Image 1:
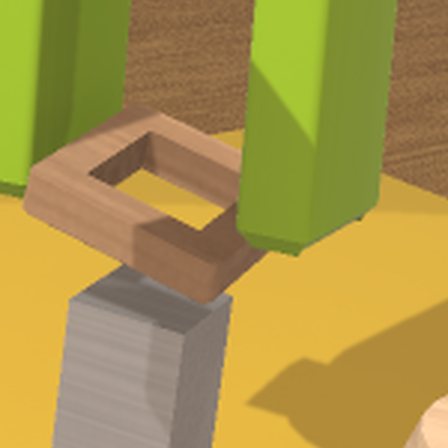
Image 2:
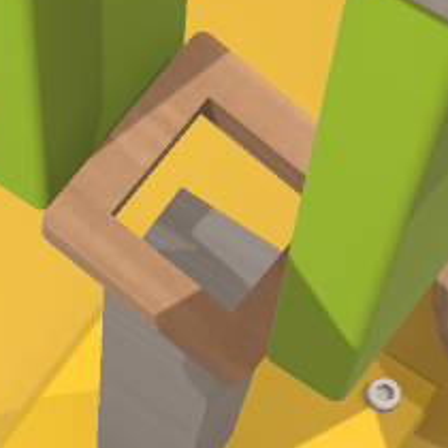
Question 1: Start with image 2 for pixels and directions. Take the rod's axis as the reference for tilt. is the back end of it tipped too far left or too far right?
right
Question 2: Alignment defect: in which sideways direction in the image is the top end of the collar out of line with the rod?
Right
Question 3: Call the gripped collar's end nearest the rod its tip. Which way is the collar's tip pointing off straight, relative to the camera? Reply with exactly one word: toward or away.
away
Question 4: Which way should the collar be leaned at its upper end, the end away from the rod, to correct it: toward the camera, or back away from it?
Back away from it
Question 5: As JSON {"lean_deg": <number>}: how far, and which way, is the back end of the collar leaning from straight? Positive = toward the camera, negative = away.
{"lean_deg": 11.4}
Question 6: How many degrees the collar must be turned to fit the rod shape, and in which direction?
3.3° counterclockwise
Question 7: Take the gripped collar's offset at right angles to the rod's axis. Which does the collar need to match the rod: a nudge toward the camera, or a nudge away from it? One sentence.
It needs a nudge toward the camera.
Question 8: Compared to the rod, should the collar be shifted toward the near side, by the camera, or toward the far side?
Toward the near side, 1.6 mm.
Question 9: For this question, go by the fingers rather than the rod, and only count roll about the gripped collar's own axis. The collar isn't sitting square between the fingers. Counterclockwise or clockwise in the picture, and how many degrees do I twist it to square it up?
Counterclockwise, 2.9°
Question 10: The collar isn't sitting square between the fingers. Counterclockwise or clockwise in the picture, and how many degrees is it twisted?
Clockwise, 2.9°
